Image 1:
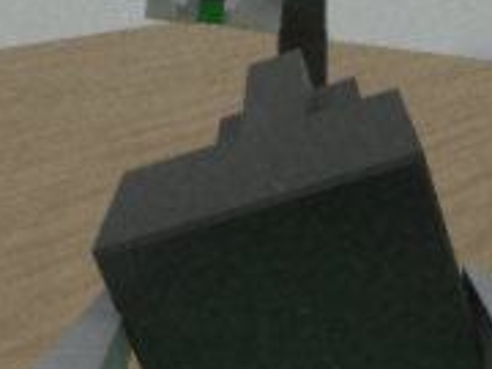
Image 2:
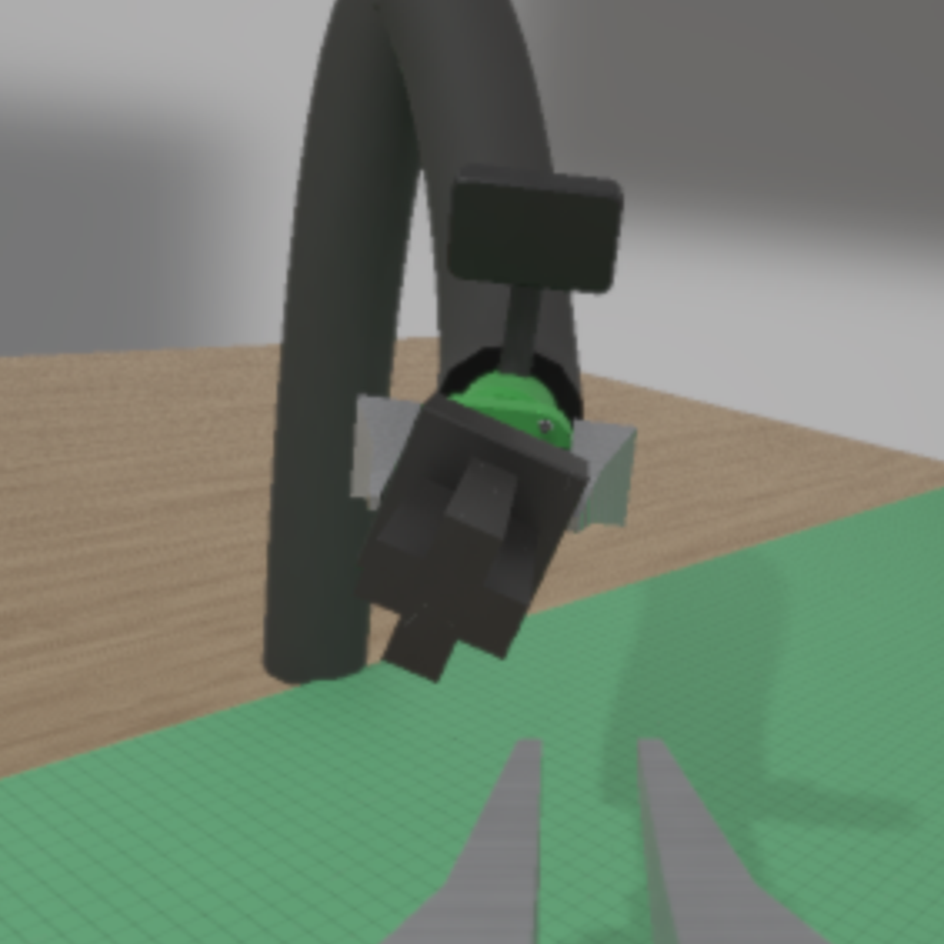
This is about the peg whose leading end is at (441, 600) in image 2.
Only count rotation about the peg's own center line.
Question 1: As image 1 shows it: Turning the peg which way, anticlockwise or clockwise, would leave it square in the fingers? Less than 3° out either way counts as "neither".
clockwise

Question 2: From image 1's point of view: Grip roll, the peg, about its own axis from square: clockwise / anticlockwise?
anticlockwise

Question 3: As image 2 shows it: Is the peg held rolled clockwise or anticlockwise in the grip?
clockwise

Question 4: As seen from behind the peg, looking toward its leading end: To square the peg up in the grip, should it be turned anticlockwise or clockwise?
clockwise
